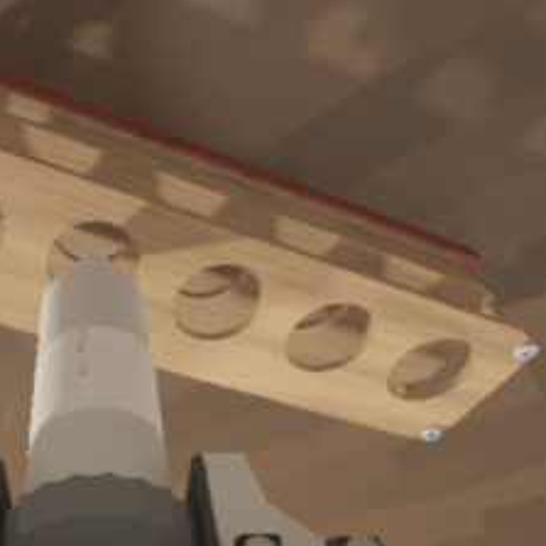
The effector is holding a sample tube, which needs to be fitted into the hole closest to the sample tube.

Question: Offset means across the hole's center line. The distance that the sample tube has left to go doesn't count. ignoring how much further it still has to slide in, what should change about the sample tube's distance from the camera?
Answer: make it farther

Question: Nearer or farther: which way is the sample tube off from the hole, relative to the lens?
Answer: Nearer
